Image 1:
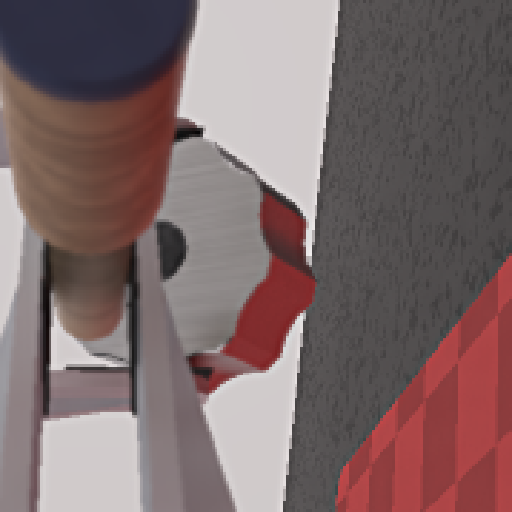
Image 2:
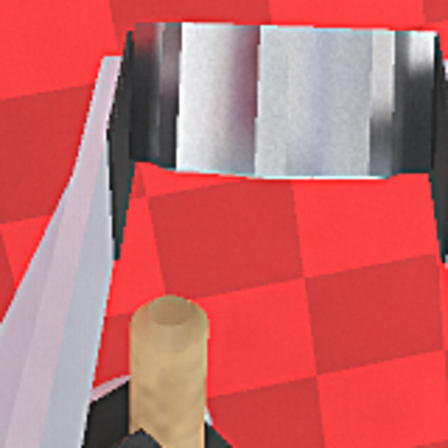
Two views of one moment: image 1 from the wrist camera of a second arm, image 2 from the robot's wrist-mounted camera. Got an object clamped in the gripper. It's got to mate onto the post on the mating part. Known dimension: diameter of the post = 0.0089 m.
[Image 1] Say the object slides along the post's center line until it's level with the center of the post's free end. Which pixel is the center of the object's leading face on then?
(162,222)

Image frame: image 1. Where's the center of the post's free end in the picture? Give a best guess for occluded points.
(89,310)

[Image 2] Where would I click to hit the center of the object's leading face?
(281,163)

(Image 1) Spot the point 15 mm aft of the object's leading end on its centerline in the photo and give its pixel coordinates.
(204,275)

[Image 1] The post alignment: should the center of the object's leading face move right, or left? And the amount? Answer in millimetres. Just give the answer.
left, 8 mm

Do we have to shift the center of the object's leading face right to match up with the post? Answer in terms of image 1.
no

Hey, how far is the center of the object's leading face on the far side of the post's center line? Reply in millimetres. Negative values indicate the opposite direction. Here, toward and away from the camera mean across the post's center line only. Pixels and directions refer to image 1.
13

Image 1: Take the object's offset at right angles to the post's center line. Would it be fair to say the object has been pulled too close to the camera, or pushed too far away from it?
pushed

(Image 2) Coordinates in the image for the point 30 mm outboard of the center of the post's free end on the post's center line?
(174,87)

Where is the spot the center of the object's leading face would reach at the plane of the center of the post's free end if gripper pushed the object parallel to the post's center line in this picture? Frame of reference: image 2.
(275,258)

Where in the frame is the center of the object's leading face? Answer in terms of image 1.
(157,251)

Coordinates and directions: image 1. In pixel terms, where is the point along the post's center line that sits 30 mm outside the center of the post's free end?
(89,357)

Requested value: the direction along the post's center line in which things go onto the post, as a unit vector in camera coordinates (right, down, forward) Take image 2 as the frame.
[-0.06, 0.90, 0.43]

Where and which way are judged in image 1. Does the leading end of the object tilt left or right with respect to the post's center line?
left

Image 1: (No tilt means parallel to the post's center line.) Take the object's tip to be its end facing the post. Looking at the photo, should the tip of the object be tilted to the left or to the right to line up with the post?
To the right.

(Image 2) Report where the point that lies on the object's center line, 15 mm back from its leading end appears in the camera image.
(286,34)

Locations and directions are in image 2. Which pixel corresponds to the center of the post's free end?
(169,310)

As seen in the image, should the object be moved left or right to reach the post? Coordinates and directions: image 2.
Left

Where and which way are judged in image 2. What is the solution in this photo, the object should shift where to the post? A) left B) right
A
